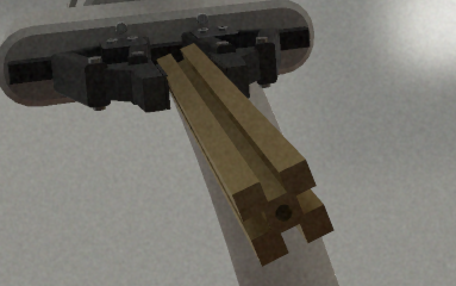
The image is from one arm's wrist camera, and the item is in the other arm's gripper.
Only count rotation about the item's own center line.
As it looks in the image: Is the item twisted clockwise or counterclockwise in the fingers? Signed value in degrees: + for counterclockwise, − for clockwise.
18
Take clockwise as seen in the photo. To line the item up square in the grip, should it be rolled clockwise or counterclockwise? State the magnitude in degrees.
clockwise, 18°
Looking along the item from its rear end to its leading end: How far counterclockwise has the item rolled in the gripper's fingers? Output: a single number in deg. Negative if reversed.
-18
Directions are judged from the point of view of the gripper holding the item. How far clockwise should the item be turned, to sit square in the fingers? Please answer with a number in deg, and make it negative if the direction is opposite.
-18
